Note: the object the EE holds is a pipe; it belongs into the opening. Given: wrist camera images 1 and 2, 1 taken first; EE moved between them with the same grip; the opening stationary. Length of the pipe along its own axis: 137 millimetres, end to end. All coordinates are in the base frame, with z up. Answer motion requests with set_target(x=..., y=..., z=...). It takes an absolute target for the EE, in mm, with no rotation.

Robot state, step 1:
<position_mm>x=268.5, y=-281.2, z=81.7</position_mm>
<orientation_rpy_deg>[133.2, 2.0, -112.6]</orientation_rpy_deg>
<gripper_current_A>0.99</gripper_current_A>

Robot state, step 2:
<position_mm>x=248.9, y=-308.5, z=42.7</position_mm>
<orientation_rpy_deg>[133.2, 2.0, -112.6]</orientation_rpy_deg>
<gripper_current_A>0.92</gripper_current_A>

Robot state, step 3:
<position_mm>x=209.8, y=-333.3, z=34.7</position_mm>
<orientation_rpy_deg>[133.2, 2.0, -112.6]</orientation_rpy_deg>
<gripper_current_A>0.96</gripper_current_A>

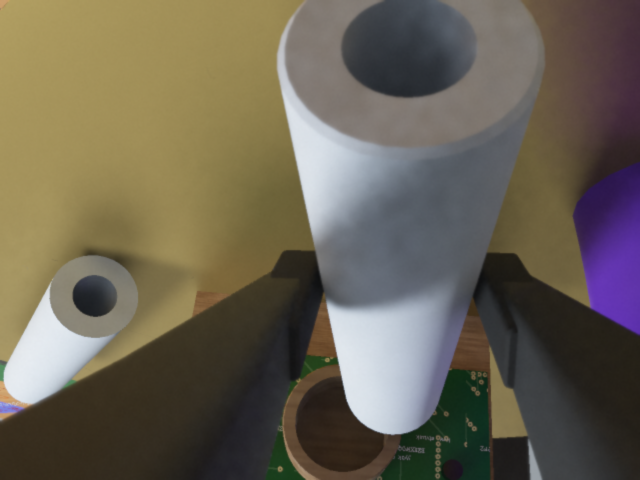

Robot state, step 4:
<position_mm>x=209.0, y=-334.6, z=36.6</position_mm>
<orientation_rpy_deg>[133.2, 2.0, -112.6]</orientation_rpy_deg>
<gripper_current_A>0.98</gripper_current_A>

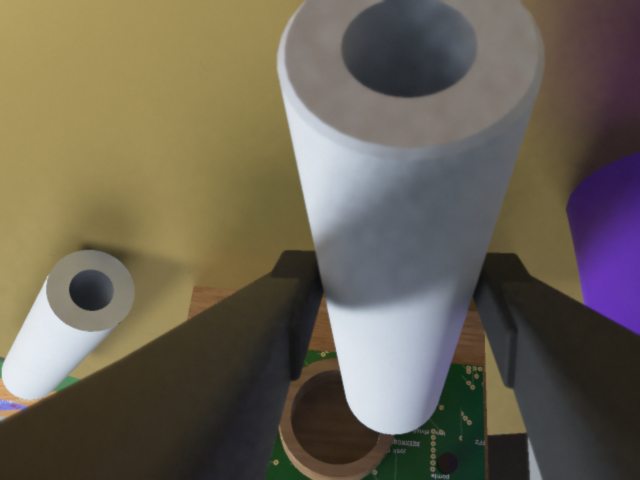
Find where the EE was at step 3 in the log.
x=209.8, y=-333.3, z=34.7

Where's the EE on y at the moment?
-334.6

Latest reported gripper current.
0.98 A
